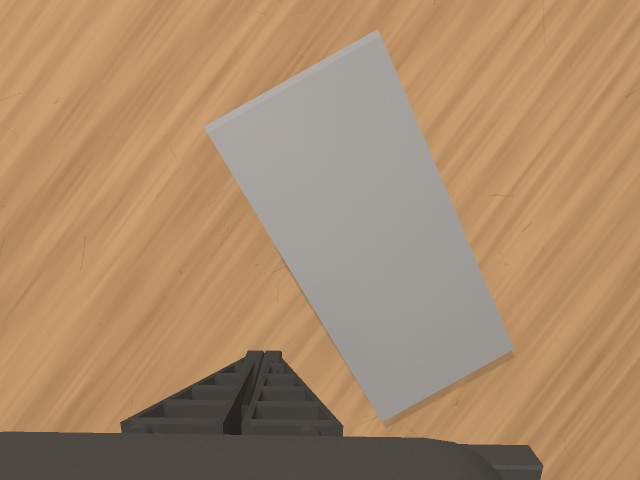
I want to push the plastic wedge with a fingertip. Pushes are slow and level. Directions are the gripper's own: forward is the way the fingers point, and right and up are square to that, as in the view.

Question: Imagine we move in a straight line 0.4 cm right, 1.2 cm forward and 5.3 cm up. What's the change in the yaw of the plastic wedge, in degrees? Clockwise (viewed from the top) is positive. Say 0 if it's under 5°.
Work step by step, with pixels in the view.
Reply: The push goes from [265, 362] to [277, 208].
In the view, it goes mostly up.
The center of mass is at [354, 212].
The push's line passes left of the center of mass.
Pushing up, left of the center of mass, turns it clockwise.
Answer: 14
